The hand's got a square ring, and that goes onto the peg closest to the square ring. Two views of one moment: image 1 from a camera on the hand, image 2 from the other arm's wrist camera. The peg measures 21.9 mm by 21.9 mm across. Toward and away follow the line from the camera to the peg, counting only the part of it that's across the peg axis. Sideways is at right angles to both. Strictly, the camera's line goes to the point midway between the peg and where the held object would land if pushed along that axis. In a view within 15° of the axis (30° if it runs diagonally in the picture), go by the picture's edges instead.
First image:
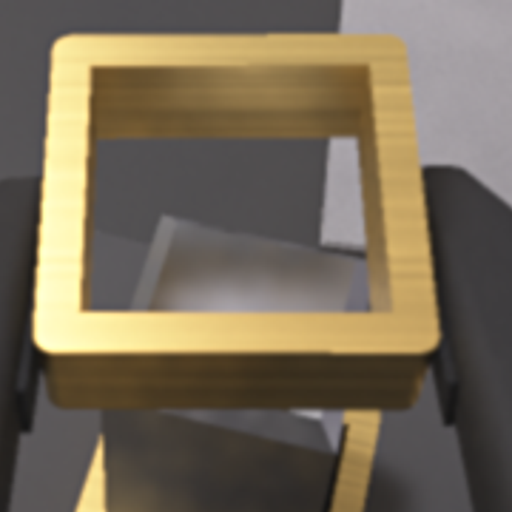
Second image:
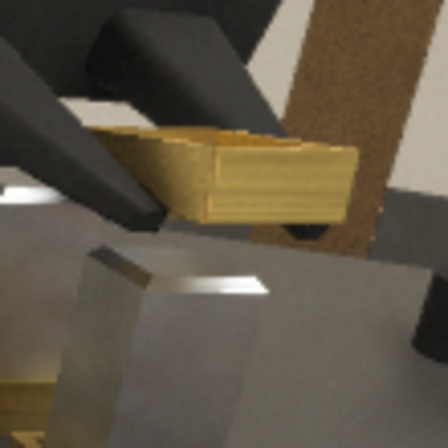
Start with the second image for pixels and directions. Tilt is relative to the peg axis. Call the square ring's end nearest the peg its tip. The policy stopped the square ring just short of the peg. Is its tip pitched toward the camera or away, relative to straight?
Its tip is pitched toward the camera.
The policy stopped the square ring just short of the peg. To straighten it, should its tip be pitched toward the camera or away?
Its tip should be pitched away from the camera.
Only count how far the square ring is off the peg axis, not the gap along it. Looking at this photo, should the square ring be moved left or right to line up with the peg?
It should be moved left.
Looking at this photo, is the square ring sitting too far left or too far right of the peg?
It's sitting too far right.
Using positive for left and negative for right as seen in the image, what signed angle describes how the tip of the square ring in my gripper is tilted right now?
-3°
